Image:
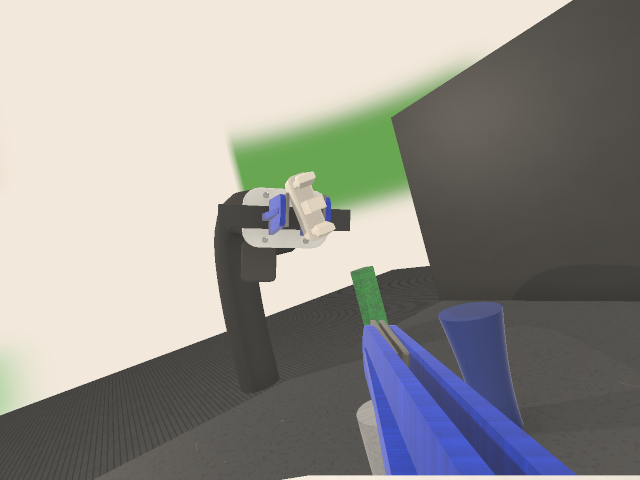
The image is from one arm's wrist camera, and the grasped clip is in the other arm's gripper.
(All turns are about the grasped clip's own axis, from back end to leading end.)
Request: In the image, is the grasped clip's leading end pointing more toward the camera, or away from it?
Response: toward
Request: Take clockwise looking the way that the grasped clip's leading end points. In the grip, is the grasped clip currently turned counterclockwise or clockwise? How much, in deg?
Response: clockwise, 23 degrees
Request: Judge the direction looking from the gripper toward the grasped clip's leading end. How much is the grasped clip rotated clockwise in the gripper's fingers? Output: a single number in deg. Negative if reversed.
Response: +23
